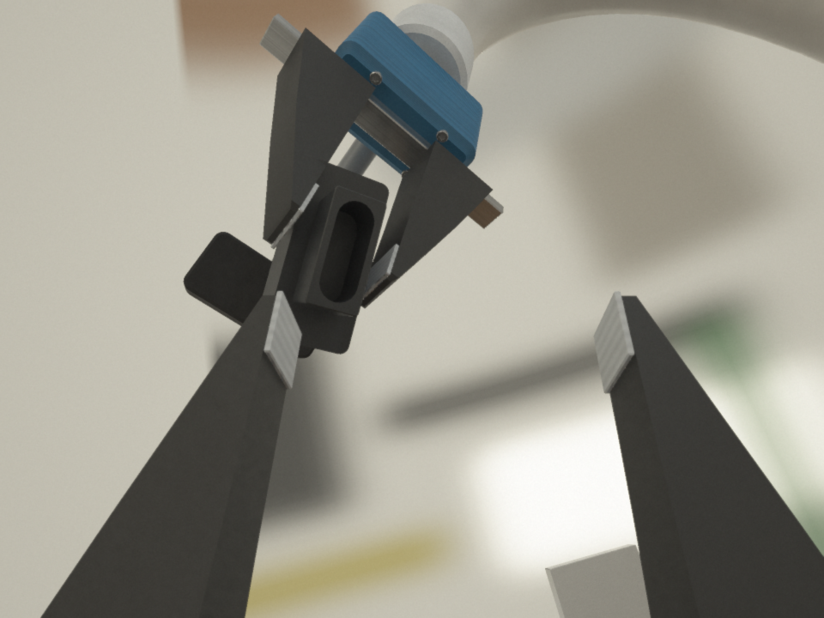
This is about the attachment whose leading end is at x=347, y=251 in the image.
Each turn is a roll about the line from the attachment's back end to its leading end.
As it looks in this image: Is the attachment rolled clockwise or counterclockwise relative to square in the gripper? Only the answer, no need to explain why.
Counterclockwise

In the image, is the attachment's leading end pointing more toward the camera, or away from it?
Toward

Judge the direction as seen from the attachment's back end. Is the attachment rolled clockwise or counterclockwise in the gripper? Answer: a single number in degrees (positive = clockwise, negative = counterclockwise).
18

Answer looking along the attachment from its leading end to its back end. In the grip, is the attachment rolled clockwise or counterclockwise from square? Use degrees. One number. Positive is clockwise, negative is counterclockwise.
-18
